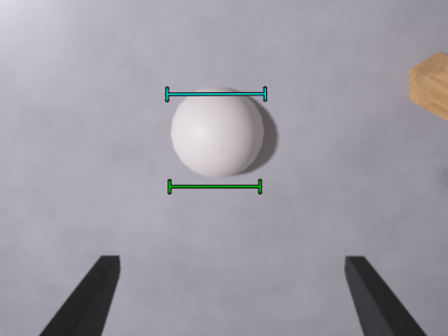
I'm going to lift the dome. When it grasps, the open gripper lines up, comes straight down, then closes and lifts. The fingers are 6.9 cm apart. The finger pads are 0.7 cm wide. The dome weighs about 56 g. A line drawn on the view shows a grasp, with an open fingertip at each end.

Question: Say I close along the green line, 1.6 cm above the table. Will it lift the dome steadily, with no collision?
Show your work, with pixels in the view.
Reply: Open fingertips: (169, 186) and (260, 186)
Way in: clear.
Between the pads: nothing. They close 0.4 cm to the side of it.
Answer: No
